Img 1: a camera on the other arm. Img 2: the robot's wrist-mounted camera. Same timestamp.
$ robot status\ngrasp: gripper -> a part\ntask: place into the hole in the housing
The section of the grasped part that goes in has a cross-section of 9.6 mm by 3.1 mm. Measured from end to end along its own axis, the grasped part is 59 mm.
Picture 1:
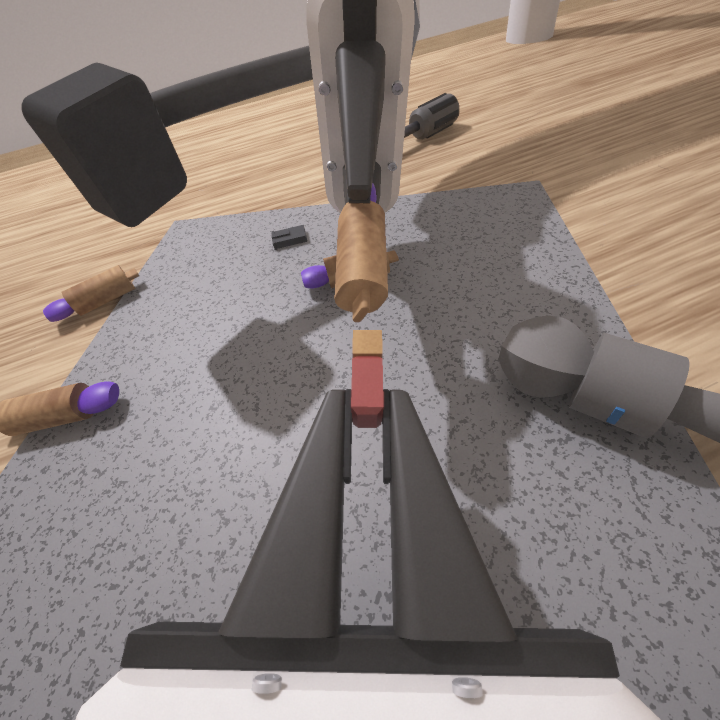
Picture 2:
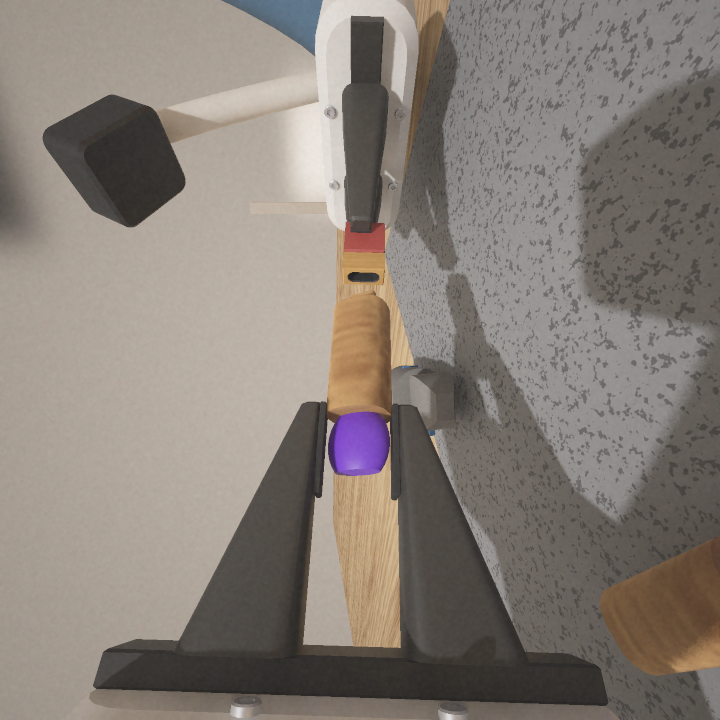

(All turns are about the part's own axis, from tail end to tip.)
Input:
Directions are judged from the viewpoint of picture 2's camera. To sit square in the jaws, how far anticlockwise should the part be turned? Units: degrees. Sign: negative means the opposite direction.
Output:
-24.6
